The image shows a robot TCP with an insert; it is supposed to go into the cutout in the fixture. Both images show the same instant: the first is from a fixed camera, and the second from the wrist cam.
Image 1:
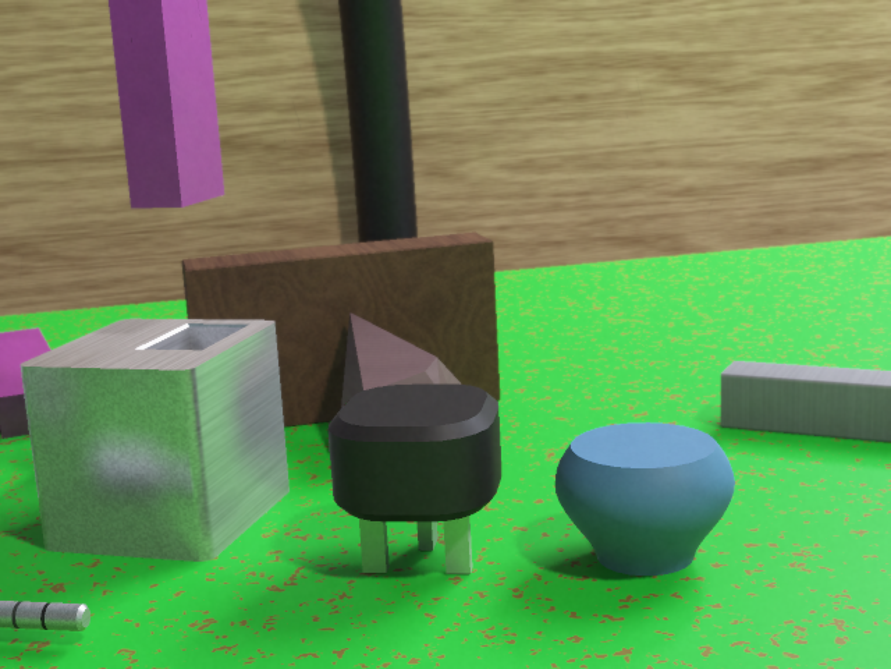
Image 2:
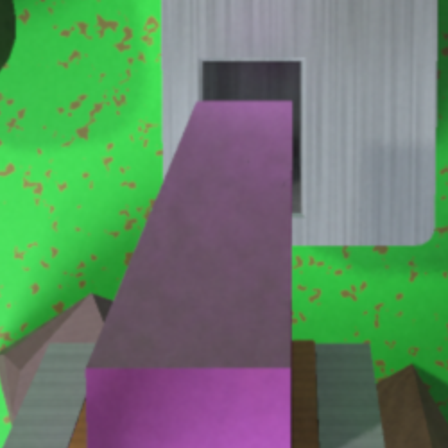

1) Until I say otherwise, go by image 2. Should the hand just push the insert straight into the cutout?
Yes. It's lined up and straight, so push it straight in.
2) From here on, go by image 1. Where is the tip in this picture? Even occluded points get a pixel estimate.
(179, 201)
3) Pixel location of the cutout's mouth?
(194, 336)
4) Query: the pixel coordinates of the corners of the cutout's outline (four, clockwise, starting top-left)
(139, 348), (188, 324), (246, 324), (200, 349)
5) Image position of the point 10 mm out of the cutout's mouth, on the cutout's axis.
(191, 302)
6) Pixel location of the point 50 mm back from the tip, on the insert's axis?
(160, 19)
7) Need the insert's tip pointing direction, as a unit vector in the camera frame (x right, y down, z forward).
[0.05, 0.97, 0.23]
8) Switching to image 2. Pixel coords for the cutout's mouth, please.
(252, 138)
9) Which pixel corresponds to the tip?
(244, 180)
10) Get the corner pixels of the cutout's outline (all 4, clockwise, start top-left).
(201, 61), (301, 61), (301, 213), (203, 213)
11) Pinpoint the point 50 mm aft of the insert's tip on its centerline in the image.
(230, 272)
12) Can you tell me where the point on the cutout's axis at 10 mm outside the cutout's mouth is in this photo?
(250, 148)
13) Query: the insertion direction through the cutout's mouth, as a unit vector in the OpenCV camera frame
[0.00, -0.12, 0.99]
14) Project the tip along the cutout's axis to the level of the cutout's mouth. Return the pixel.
(252, 133)
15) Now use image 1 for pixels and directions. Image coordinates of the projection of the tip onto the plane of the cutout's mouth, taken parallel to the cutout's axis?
(192, 337)
